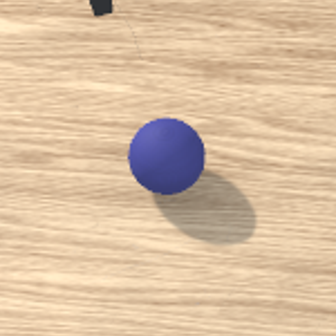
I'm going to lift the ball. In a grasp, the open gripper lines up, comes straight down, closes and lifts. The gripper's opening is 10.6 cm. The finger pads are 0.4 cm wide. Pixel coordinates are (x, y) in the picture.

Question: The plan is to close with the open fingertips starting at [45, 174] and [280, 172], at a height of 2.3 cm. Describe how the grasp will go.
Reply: It slips out as the fingers close.
